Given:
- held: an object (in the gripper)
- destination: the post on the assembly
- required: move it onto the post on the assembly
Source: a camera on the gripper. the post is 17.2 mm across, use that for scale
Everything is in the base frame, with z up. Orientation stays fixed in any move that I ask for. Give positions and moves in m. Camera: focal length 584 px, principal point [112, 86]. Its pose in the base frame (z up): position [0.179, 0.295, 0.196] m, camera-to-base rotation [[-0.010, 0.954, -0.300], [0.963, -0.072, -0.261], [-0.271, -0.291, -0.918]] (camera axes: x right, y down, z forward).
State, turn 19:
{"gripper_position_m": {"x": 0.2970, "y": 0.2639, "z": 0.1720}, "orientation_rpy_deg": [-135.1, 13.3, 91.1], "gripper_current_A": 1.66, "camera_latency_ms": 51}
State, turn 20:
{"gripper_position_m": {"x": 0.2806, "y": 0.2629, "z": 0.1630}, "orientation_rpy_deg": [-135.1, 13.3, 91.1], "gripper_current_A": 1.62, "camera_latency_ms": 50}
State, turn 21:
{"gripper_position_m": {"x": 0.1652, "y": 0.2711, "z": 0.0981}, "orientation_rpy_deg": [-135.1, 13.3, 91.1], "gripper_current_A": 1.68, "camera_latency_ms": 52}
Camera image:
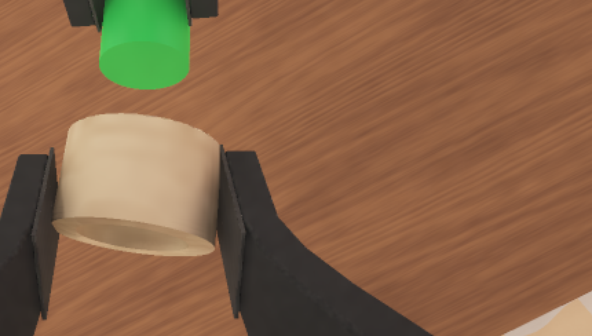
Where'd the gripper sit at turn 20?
{"x": 0.2806, "y": 0.2629, "z": 0.1630}
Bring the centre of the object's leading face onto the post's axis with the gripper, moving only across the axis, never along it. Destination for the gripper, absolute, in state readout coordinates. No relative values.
{"x": 0.1655, "y": 0.2700, "z": 0.0967}
